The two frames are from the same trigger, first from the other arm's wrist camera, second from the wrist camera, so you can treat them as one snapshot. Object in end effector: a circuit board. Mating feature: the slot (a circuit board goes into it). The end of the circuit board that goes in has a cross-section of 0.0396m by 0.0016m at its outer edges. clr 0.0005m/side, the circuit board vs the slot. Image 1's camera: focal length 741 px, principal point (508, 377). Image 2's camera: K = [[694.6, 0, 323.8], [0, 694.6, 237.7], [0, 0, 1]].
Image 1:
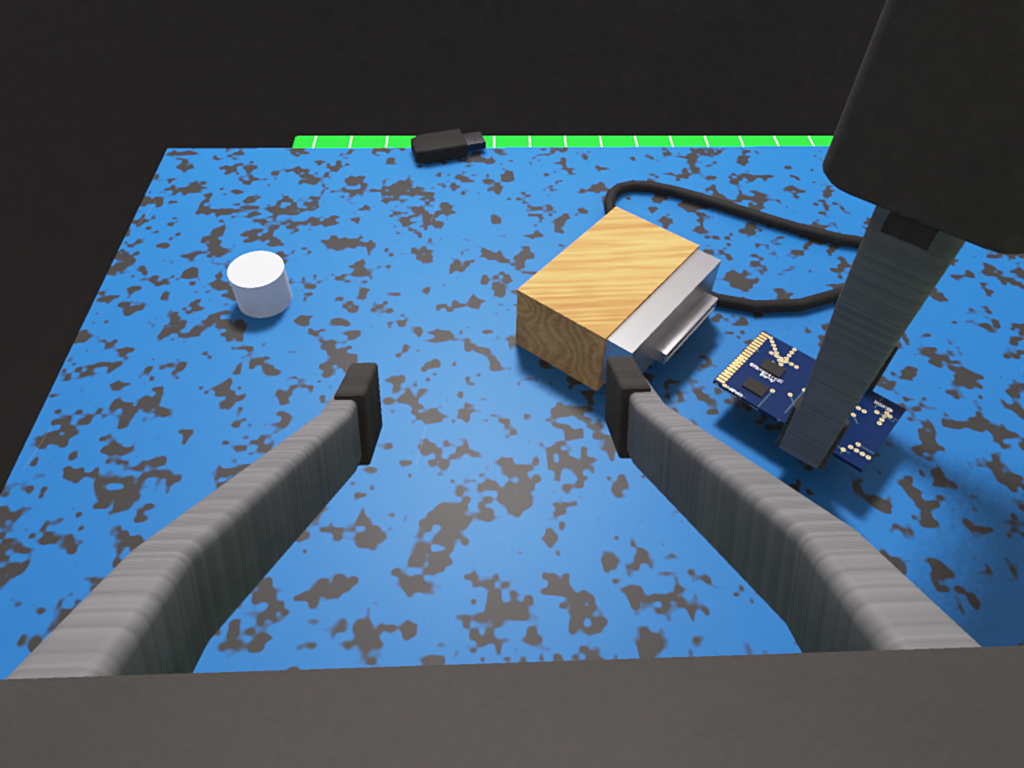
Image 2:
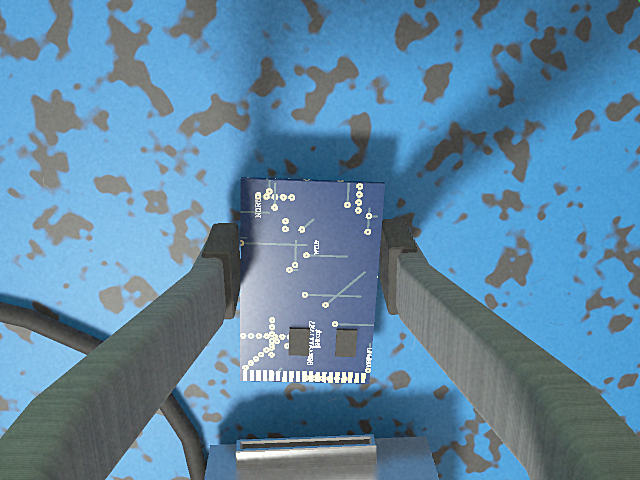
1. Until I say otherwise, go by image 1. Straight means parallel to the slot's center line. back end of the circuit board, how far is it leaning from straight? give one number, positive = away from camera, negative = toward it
-3°

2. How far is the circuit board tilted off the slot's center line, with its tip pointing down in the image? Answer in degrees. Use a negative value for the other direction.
-2

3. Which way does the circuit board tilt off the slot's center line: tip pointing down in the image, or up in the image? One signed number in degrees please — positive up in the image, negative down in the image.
2

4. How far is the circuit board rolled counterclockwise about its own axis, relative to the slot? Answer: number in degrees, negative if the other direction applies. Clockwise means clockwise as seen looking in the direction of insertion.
-1

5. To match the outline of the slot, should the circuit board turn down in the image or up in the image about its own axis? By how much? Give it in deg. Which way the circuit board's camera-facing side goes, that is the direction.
Down, 1°
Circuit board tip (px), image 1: (738, 355)
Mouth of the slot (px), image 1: (692, 330)
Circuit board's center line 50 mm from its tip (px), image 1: (850, 420)
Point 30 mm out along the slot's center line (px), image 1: (755, 363)
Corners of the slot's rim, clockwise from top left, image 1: (715, 303), (714, 307), (667, 359), (668, 355)
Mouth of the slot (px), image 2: (306, 442)
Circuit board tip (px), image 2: (304, 381)
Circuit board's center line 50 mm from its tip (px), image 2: (311, 228)
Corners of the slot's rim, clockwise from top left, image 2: (242, 442), (369, 437), (370, 442), (241, 447)
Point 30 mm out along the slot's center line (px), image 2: (303, 359)
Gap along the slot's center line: 22.2 mm
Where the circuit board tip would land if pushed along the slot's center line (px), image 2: (306, 442)
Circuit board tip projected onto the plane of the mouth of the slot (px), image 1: (691, 331)
